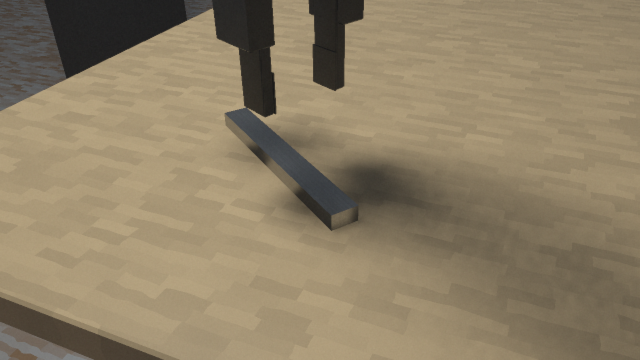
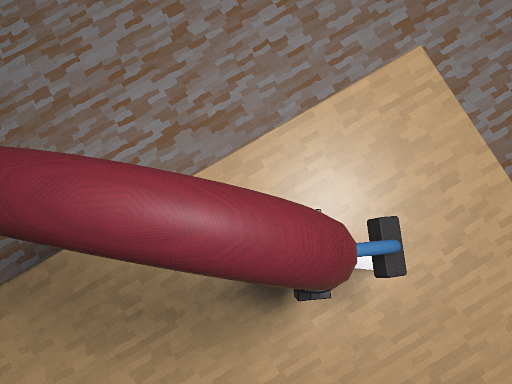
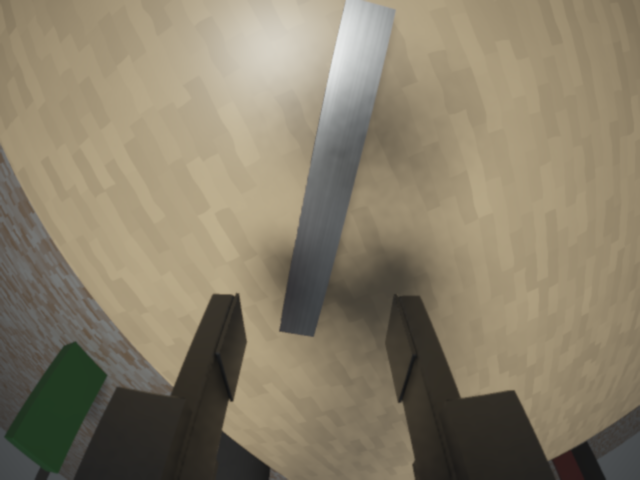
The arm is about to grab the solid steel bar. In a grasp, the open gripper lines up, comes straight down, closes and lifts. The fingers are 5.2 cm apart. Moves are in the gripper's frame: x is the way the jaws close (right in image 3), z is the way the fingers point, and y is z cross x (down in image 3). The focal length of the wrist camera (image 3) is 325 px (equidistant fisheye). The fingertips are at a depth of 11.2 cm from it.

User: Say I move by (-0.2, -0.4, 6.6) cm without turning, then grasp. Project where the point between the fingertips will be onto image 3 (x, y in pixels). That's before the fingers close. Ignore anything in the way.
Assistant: (312, 230)

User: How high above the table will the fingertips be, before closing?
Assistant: 0.5 cm

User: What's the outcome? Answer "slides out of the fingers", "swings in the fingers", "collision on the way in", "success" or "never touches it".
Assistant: success

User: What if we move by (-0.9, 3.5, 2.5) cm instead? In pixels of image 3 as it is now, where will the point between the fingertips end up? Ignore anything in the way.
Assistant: (297, 341)

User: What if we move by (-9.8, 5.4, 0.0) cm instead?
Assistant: (126, 386)

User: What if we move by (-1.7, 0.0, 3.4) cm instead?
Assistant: (277, 269)

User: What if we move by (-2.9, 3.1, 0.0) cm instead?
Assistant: (246, 373)

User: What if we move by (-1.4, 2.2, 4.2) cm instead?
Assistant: (287, 297)

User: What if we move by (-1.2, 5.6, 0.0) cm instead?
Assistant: (289, 408)

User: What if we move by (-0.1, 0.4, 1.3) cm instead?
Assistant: (314, 307)
